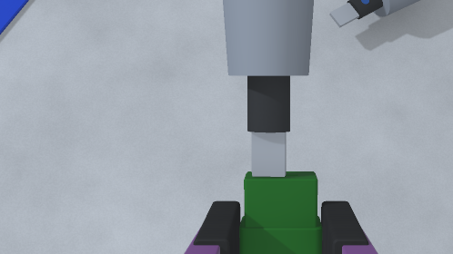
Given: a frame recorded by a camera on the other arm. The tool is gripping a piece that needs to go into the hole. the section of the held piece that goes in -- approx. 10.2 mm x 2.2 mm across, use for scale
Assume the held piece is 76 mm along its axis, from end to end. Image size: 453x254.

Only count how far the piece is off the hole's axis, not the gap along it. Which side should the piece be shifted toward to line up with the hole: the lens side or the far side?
the far side
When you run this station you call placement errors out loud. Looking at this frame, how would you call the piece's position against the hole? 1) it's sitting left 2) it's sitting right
1
